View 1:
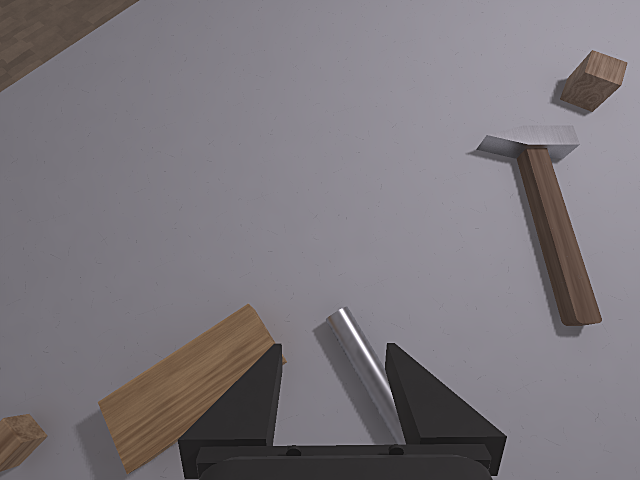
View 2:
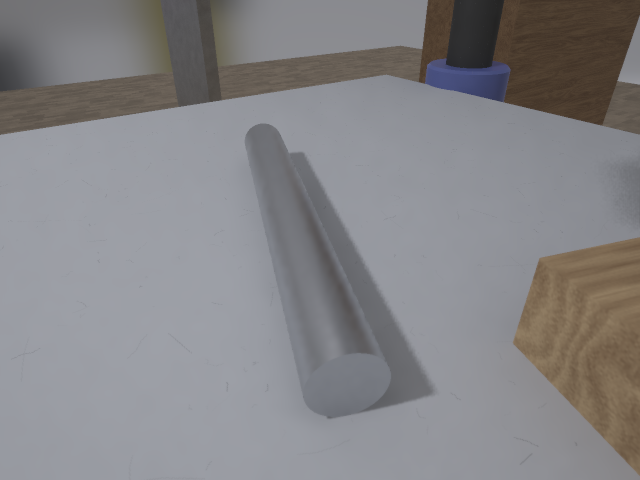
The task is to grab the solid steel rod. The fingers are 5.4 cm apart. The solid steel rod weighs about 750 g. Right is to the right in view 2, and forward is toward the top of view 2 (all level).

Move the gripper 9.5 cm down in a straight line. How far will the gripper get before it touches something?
All the way
